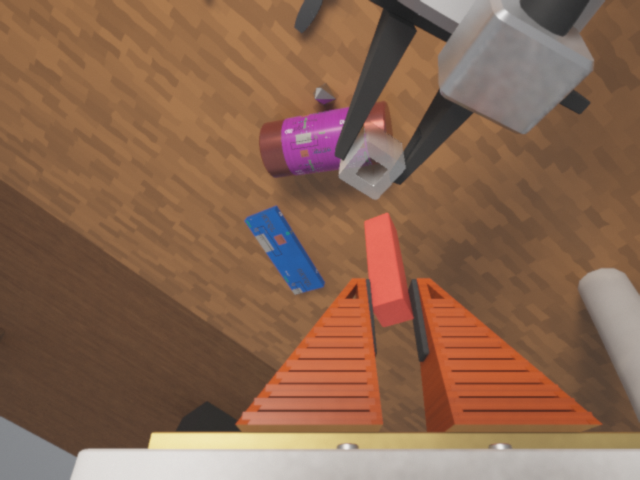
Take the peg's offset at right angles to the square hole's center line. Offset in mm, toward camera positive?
-5.8 mm

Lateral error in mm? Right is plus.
3.4 mm

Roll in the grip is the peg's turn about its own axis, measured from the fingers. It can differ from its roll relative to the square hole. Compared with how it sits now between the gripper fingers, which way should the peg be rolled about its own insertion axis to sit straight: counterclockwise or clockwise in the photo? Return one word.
clockwise

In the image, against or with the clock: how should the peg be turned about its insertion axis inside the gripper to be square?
with the clock

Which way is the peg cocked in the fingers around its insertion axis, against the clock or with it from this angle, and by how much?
Against the clock, 27°

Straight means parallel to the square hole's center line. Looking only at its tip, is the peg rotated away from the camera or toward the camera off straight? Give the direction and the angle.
Away from the camera, 2°

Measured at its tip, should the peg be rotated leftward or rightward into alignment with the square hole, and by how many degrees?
Rightward, 3°

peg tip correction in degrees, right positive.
3

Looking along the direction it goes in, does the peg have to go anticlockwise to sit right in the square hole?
Yes
